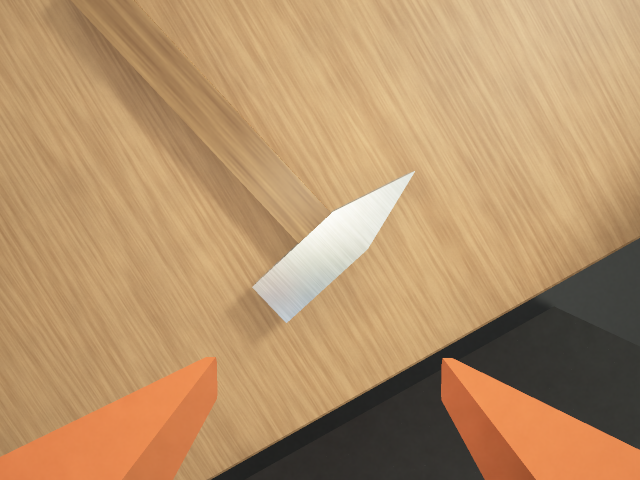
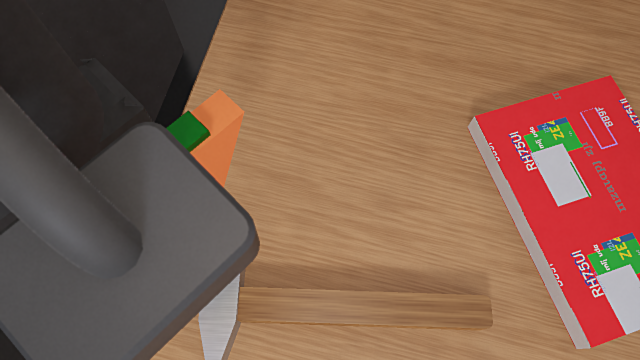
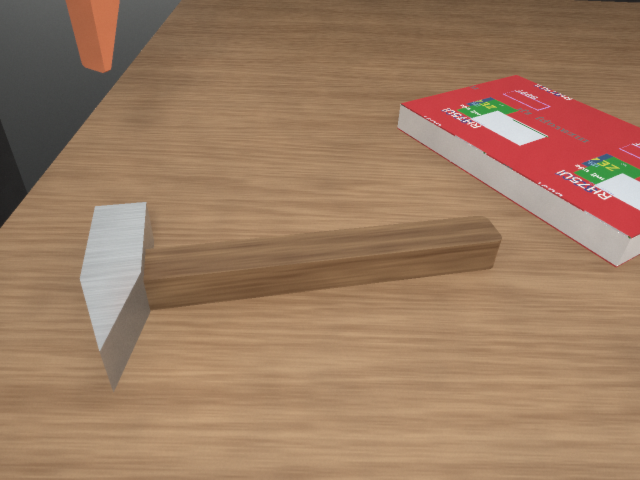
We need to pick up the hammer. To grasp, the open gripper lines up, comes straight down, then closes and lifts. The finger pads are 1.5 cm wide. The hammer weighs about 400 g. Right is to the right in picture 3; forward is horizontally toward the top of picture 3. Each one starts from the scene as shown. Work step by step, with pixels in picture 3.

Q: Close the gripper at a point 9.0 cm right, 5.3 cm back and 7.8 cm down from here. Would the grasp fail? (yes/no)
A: Open fingertips: (174, 405) and (290, 284)
Their height above the table: 1.0 cm
Way in: a finger hits the hammer at (280, 266).
Answer: yes

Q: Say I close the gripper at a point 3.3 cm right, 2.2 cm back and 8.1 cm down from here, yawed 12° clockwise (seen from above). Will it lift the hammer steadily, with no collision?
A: Open fingertips: (39, 331) and (191, 249)
Their height above the table: 0.8 cm
Way in: clear.
The fingers overlap it by 1.7 cm from their tips.
Width at the pads: 4.7 cm
Once gripped, the pads press on it about 30° from head-on.
Weight: about 400 g
Center of mass: (143, 271), 0.4 cm horizontally from the middle of where it's gripped
The pads can hold that.
Answer: Yes
